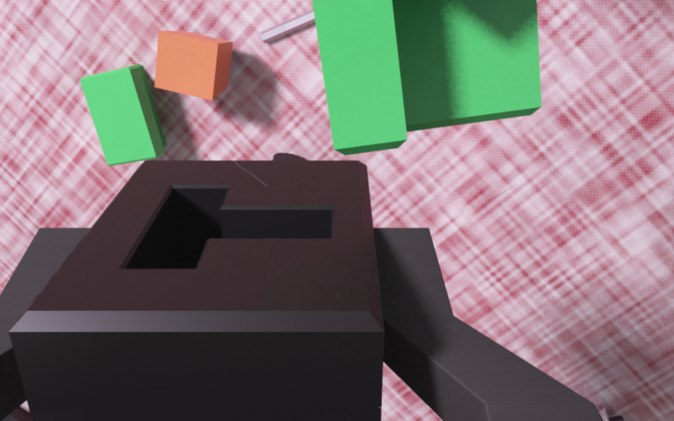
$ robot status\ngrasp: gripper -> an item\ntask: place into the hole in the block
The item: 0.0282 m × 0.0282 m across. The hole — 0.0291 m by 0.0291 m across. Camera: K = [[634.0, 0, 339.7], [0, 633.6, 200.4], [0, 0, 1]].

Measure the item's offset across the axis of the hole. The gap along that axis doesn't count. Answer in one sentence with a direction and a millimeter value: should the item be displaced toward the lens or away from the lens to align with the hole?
It should be displaced 4.0 mm away from the lens.
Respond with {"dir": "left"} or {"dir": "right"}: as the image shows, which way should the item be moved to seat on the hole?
{"dir": "left"}
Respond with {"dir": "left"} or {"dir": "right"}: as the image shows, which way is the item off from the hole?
{"dir": "right"}
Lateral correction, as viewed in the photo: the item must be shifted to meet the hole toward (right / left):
Left
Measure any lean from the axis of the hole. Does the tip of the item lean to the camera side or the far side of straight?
It leans to the camera side, by 7°.
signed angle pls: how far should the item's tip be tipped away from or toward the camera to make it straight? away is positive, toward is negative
+7°
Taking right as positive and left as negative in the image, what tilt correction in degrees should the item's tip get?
-8°
